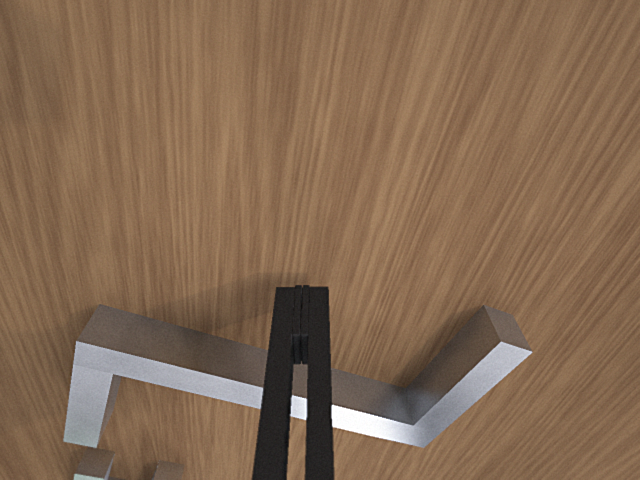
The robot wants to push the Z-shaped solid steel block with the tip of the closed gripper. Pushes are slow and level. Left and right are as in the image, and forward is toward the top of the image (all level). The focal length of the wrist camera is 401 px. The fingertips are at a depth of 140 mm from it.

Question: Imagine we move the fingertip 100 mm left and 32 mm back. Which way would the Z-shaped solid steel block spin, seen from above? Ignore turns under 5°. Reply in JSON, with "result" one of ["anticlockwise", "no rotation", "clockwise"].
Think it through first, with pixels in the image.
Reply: The push goes from [303, 299] to [52, 359].
In the image, it goes mostly left.
The center of mass is at [275, 381].
The push's line passes above the center of mass.
Pushing left, above the center of mass, turns it counterclockwise.
Answer: {"result": "anticlockwise"}

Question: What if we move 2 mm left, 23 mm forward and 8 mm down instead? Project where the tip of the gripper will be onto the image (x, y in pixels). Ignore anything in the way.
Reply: [296, 230]

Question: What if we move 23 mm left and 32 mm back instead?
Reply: [246, 358]

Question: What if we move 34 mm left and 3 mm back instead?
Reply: [205, 305]

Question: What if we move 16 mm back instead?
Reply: [304, 329]

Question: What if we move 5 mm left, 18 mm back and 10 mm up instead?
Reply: [288, 355]
